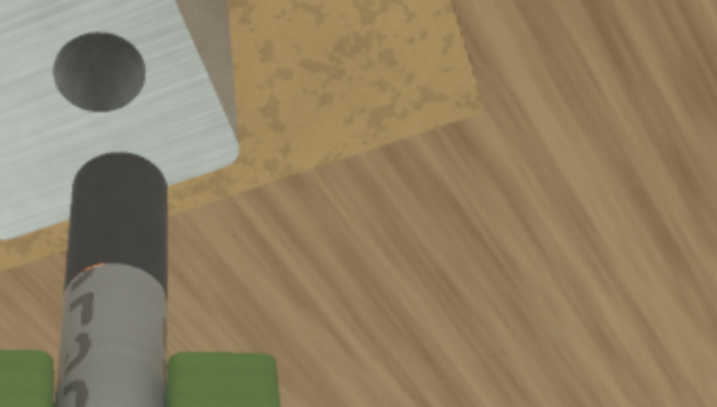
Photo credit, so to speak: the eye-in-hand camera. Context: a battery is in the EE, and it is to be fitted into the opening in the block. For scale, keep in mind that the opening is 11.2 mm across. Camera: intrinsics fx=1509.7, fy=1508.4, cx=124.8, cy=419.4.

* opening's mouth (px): (99, 73)
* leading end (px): (120, 189)
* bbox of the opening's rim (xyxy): [52, 31, 146, 112]
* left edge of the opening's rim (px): (52, 71)
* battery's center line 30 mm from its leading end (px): (111, 381)
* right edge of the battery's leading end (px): (166, 190)
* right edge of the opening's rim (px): (146, 74)
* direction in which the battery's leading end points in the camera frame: [0.02, -0.72, 0.70]
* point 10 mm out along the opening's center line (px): (97, 120)
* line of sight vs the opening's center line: 32°
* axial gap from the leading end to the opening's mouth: 23 mm
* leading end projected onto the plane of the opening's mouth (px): (122, 73)

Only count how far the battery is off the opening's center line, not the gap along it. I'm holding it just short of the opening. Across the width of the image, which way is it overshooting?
To the right.

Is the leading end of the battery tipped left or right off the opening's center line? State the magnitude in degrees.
right, 1°
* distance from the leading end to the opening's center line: 3 mm
